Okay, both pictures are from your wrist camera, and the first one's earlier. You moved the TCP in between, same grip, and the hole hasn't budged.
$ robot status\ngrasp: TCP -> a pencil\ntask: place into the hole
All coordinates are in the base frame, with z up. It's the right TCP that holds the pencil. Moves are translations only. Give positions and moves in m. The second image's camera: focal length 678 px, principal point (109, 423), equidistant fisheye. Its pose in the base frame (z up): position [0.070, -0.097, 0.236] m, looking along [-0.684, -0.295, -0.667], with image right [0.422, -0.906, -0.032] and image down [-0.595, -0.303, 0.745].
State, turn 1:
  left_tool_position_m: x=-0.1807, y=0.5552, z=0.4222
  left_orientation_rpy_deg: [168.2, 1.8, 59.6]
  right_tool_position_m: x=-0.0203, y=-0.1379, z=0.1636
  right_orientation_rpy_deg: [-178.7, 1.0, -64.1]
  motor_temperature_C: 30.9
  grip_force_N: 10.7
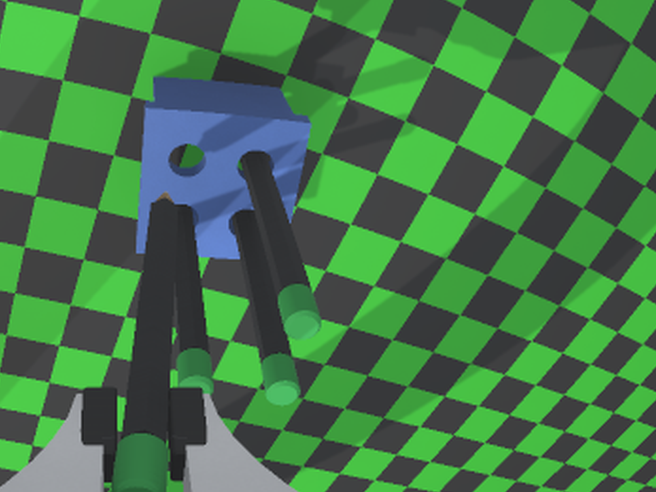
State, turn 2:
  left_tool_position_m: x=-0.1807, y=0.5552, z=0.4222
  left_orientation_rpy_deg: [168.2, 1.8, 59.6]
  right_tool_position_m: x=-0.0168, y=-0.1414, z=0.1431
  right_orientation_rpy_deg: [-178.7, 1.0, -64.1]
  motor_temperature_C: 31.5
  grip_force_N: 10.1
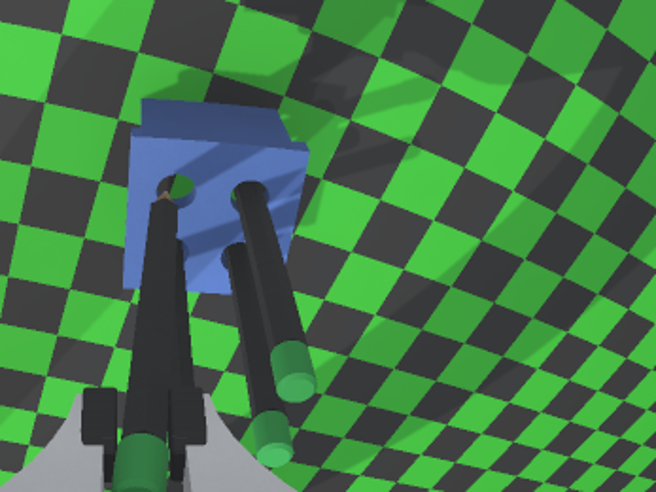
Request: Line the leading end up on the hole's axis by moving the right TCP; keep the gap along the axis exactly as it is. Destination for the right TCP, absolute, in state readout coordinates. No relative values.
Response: x=-0.0153, y=-0.1445, z=0.1431
